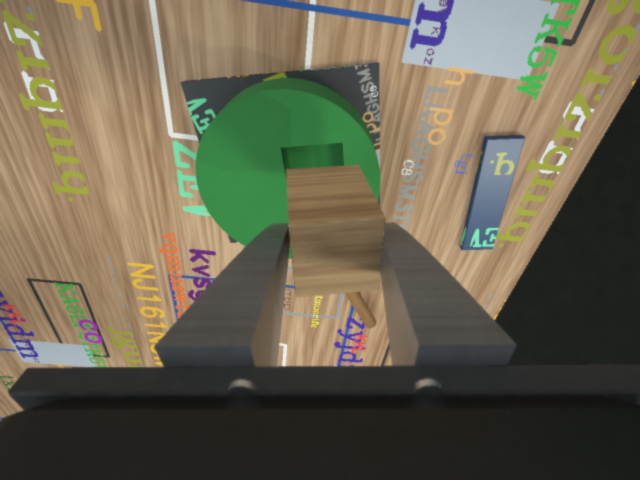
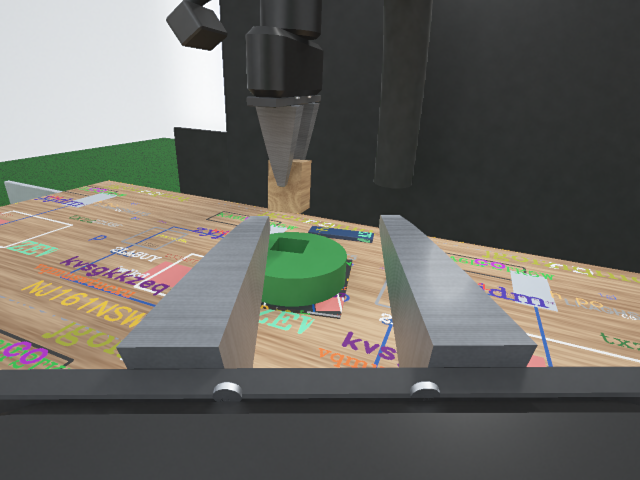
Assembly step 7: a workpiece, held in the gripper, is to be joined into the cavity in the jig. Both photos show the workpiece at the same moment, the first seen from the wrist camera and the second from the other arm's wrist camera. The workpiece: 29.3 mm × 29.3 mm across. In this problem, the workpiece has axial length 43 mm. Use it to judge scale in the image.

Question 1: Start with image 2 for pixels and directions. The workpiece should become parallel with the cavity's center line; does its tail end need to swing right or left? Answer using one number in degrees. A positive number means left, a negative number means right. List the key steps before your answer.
Leading end at (289, 209)
30 mm back along its center line: (290, 175)
If it were straight, that would be at (289, 176)
The difference has a component of 0.6 px right
At about 1.15 px/mm, that's 0.6 / 1.15 = 0.5 mm
Its tail end leans asin(0.5 / 30) = 1° that way, so its leading end points left
Final answer: 1

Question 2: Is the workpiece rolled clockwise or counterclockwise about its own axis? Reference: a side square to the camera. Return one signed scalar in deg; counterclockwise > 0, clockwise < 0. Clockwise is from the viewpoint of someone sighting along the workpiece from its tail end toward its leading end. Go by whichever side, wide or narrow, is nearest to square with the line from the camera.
-18

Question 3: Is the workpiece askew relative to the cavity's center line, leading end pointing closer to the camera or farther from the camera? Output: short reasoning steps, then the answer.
If it were straight, the workpiece would be seen about 72° from end-on
It's seen about 79° from end-on
Its tail end leans 79 - 72 = 7° farther from the camera, so its leading end points closer to the camera
Final answer: Closer

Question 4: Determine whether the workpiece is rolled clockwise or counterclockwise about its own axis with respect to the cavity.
Clockwise

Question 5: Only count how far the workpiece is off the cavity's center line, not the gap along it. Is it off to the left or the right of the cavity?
left

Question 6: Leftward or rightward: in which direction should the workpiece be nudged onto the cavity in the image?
Rightward

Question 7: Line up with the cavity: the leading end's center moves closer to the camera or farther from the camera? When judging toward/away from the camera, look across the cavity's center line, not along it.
Closer

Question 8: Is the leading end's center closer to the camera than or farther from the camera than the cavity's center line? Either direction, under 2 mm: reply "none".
Farther

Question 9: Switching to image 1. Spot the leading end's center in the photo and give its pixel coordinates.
(323, 199)

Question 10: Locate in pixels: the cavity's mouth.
(314, 174)

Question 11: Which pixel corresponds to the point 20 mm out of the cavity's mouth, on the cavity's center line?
(313, 192)

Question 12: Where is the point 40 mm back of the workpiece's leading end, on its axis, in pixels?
(336, 254)

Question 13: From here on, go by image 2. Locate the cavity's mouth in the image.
(290, 245)

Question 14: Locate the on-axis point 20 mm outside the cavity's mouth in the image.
(290, 224)

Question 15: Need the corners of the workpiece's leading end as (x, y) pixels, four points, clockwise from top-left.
(267, 210), (279, 205), (309, 207), (300, 213)

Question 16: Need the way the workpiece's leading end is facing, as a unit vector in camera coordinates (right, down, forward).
[-0.05, 0.96, 0.27]

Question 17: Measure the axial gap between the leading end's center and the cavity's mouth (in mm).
32.6 mm

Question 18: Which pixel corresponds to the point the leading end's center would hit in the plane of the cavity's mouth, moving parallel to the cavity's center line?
(288, 242)

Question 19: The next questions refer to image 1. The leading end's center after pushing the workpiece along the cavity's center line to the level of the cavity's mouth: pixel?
(324, 168)

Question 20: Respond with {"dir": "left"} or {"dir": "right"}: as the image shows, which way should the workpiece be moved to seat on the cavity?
{"dir": "left"}

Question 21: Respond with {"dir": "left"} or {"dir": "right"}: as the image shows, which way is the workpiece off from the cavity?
{"dir": "right"}
